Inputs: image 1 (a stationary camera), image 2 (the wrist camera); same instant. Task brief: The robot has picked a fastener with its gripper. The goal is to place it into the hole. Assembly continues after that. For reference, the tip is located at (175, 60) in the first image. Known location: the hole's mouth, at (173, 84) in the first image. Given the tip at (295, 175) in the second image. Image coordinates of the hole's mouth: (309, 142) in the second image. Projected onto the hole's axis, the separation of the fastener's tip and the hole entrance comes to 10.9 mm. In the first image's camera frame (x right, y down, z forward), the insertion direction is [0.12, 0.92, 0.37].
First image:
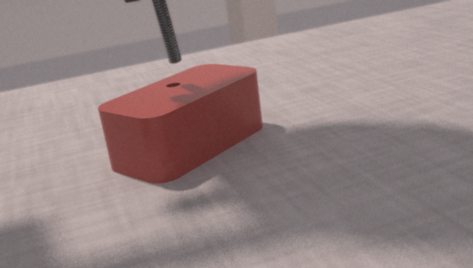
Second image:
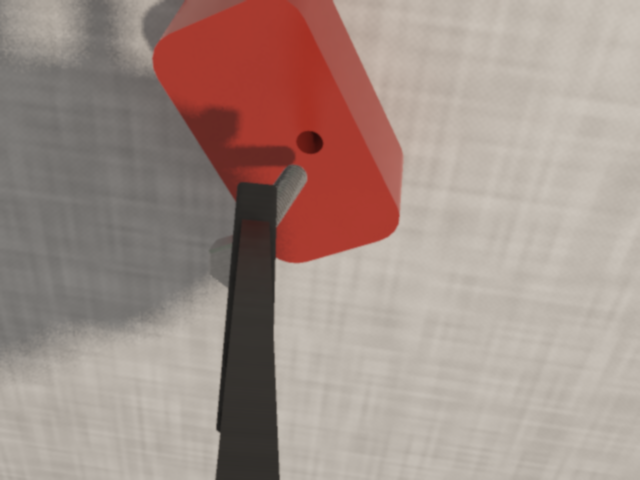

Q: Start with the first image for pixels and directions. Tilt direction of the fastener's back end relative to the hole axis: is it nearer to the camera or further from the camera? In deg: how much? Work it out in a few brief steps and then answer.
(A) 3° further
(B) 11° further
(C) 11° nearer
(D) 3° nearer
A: If it were straight, the fastener would be seen about 77° from end-on
It's seen about 66° from end-on
Its back end leans 77 - 66 = 11° nearer to the camera, so its tip points further from the camera
Answer: C
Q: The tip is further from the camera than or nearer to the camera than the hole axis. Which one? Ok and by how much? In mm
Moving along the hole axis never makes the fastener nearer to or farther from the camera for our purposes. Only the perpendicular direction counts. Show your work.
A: The first image: tip at (175, 60), hole at (173, 84)
The second image: tip at (295, 175), hole at (309, 142)
Let g be the gap along the axis, d the offset away from the first image's camera, and s the offset to the right in the first image
s ≈ 2.7 mm
In the first image it looks 10.2 mm out along the axis: 0.96 g + 0.27 d = 10.2
In the second image it looks -1.4 mm across the axis (right is positive): 1.0 d - 0.08 s = -1.4
Solving: g = 11.0 mm, d = -1.2 mm
Answer: Nearer, 1.2 mm
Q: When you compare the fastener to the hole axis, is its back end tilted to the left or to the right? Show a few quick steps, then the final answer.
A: Tip at (175, 60)
20 mm back along its center line: (163, 18)
If it were straight, that would be at (167, 15)
The difference has a component of 4.6 px to the left
At about 2.39 px/mm, that's 4.6 / 2.39 = 1.9 mm
Its back end leans asin(1.9 / 20) = 5° that way, so its tip points to the right
Answer: Left
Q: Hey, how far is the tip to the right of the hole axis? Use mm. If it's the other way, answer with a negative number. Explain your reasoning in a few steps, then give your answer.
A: Tip at (175, 60), hole at (173, 84)
Gap along the axis ≈ 10.9 mm
Pushed straight in, it lands at (179, 84)
Its miss has a component of 6.1 px to the right
Scale that way ≈ 2.26 px/mm
Offset = 6.1 / 2.26 = 2.7 mm
Answer: 2.7
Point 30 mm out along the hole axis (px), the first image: (161, 17)
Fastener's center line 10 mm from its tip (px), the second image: (282, 194)
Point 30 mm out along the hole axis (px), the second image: (291, 218)
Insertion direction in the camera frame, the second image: [0.12, -0.62, 0.77]
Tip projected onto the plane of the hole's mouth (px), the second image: (301, 150)
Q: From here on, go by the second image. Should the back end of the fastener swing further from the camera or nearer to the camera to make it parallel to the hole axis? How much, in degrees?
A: Further, 6°
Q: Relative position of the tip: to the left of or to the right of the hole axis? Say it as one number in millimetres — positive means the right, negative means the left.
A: -1.4
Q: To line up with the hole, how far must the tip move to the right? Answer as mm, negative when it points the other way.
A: 1.4
